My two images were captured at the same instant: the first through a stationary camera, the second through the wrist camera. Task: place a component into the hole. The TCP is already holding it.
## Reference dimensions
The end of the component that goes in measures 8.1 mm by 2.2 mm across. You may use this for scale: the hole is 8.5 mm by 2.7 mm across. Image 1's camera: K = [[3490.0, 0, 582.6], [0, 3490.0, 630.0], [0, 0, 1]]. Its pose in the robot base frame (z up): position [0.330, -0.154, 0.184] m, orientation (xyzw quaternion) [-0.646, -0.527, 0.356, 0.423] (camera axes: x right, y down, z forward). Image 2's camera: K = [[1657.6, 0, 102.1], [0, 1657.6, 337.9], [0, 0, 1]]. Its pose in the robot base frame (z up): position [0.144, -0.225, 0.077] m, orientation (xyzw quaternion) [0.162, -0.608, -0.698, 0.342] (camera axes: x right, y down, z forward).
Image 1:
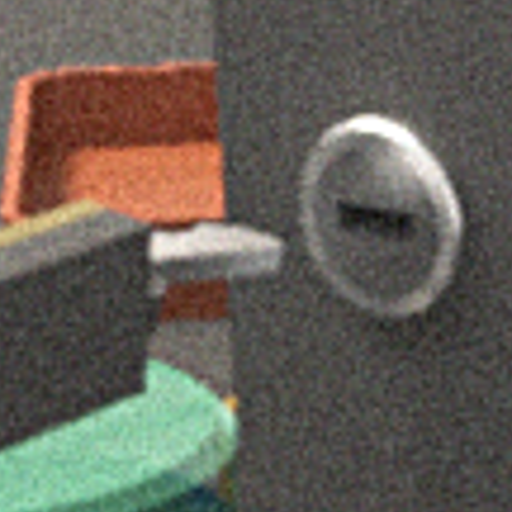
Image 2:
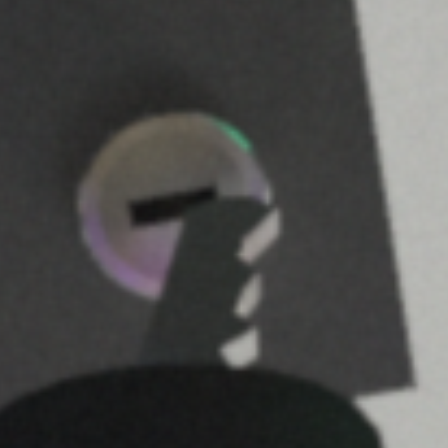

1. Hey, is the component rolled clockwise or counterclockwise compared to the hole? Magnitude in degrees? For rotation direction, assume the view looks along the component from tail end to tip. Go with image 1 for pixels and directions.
clockwise, 7°
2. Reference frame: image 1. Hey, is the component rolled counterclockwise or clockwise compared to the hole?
clockwise
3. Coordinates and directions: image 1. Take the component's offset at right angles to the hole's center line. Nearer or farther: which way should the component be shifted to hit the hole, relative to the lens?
Nearer
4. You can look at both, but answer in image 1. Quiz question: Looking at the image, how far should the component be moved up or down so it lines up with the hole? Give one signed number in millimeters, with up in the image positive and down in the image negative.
-2 mm
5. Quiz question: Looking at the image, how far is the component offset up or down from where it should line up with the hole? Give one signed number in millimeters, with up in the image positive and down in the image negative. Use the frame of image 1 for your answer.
+2 mm
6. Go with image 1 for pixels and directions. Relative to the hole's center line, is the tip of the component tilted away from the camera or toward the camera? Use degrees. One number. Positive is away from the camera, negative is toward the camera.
16
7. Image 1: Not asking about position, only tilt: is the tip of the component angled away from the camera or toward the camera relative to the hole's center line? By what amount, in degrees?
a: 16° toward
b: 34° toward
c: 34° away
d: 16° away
d
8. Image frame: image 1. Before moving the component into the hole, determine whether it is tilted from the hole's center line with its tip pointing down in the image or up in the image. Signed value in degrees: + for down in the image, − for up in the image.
7
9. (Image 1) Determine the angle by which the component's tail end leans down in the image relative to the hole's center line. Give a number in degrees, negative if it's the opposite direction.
-7
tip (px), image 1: (254, 245)
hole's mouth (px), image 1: (376, 222)
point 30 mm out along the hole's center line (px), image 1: (149, 311)
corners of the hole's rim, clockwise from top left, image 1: (337, 200), (415, 214), (416, 244), (338, 229)
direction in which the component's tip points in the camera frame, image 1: [0.38, -0.14, 0.92]
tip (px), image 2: (238, 207)
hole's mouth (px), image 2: (174, 207)
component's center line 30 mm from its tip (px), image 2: (194, 373)
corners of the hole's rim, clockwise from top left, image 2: (126, 201), (217, 184), (222, 212), (131, 230)
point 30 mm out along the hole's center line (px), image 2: (184, 262)
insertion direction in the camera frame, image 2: [0.02, -0.21, 0.98]
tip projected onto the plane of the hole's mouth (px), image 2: (231, 192)
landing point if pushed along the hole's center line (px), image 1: (328, 217)
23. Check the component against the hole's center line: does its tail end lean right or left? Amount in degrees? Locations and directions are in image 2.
left, 9°
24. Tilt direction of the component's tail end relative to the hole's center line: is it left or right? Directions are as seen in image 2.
left
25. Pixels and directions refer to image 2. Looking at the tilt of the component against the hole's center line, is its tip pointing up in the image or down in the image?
up
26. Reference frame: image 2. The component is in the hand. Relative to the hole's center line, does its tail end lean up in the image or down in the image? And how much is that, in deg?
down, 15°
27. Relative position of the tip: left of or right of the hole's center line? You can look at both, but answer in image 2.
right
